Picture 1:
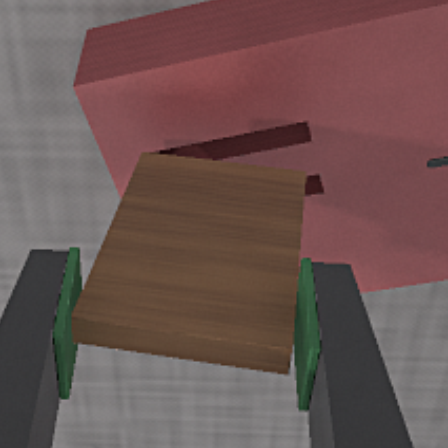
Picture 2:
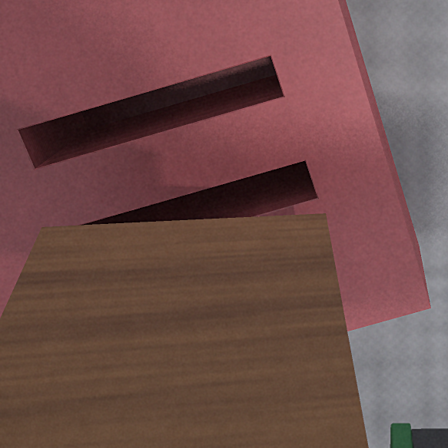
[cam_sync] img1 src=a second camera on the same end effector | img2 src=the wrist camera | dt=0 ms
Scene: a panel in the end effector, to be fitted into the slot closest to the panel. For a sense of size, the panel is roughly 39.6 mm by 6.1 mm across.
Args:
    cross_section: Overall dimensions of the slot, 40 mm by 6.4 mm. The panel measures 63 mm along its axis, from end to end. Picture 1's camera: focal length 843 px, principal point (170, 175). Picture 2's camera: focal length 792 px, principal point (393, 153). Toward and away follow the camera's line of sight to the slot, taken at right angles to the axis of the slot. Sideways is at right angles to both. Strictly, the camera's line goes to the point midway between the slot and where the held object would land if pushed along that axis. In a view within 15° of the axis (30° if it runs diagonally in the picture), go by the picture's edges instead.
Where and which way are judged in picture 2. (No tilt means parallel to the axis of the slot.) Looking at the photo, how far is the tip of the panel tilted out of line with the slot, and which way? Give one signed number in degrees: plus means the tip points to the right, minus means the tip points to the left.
-11°

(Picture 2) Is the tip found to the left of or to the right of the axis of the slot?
Right

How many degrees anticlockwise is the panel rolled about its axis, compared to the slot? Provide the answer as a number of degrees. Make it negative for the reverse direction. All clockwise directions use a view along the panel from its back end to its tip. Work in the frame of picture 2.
-17

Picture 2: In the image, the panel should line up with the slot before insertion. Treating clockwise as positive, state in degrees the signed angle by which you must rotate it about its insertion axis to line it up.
-17°

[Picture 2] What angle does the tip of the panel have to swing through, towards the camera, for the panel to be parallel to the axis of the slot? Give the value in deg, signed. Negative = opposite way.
-4
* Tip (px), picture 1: (222, 171)
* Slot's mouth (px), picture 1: (230, 147)
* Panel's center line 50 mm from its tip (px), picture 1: (190, 301)
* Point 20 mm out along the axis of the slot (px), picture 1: (230, 200)
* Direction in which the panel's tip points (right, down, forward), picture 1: [0.18, -0.49, 0.85]
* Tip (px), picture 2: (189, 237)
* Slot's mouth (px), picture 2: (189, 214)
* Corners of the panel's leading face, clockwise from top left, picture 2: (42, 226), (325, 212), (325, 247), (48, 263)
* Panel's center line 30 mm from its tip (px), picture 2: (172, 376)
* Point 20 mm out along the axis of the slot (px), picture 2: (158, 266)
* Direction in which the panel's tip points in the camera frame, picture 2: [-0.17, -0.42, 0.89]
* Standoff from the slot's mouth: 10 mm
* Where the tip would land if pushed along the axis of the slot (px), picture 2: (202, 214)
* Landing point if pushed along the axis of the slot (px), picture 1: (222, 147)

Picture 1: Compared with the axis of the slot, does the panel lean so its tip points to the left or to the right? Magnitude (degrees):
Right, 7 degrees

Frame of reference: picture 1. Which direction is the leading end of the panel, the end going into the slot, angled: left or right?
right

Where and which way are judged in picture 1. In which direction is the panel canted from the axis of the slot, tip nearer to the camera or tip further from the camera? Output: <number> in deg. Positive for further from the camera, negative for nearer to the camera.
+10

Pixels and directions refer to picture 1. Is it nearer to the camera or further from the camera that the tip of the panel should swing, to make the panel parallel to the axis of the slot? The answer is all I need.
Nearer
